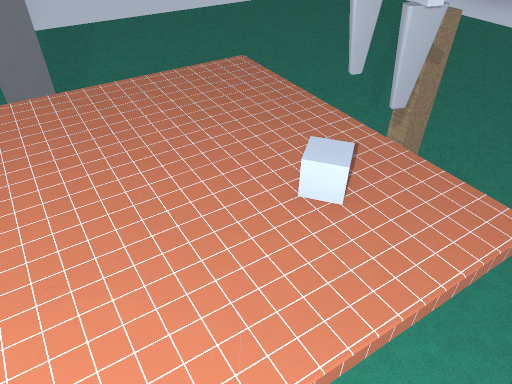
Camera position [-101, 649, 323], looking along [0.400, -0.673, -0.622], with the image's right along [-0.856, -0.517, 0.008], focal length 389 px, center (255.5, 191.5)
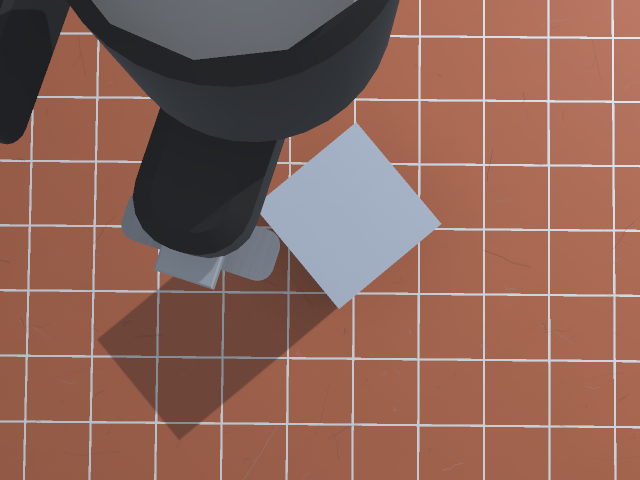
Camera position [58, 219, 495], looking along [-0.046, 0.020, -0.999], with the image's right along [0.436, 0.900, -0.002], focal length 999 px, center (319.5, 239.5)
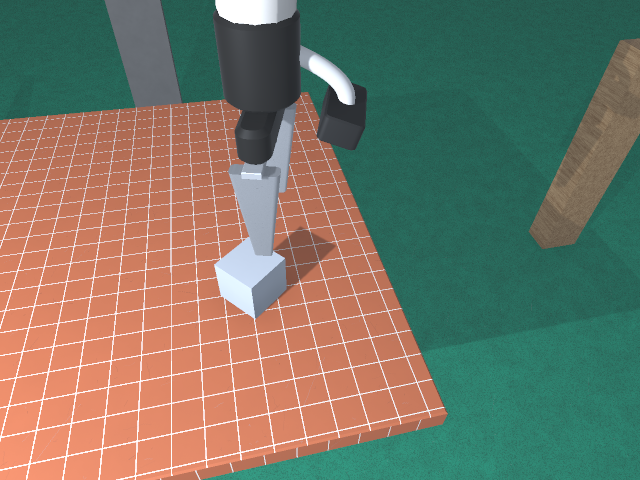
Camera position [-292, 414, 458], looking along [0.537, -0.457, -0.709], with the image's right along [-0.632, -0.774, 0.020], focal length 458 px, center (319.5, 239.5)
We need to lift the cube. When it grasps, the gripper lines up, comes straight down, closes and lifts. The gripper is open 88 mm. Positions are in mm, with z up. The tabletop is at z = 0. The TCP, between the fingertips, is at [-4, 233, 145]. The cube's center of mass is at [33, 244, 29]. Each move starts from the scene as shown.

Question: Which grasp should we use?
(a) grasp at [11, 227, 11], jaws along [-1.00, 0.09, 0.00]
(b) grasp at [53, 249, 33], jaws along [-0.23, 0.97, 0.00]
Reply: (b)

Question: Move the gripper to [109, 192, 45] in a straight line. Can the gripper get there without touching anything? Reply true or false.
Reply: false

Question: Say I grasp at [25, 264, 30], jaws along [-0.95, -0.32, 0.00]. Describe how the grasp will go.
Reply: It's held firmly, and lifts cleanly.
